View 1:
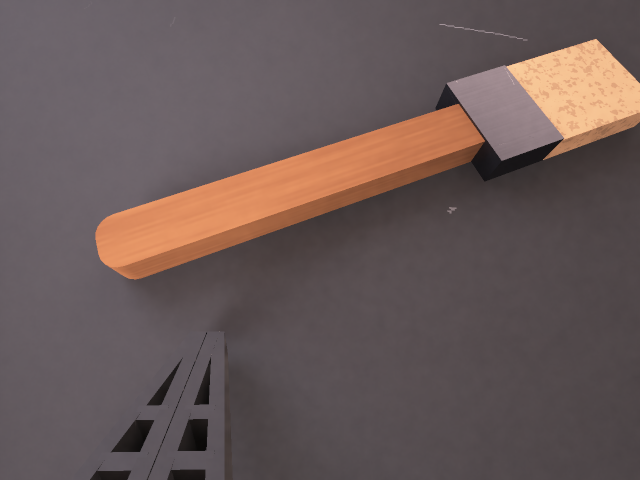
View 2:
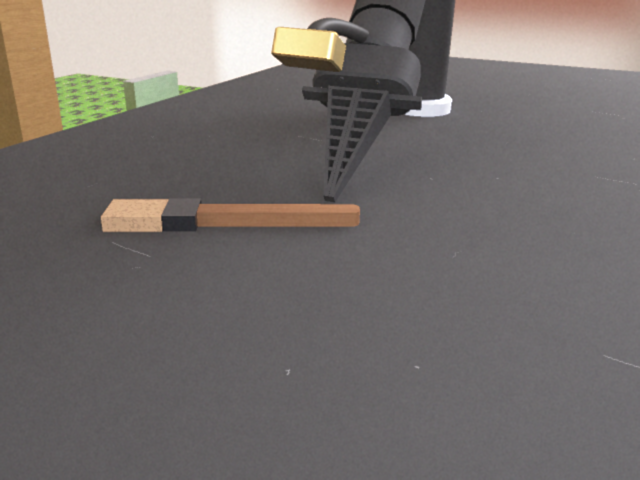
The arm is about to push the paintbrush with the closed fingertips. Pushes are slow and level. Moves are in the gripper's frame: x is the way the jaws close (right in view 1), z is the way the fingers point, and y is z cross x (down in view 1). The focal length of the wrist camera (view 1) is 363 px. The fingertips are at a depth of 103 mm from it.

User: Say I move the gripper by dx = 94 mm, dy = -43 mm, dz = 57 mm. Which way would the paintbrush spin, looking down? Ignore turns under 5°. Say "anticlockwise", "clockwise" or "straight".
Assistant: straight

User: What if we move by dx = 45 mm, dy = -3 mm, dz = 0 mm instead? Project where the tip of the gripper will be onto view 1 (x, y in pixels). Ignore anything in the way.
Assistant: (368, 333)

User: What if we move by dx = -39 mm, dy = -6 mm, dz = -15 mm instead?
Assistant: (23, 371)
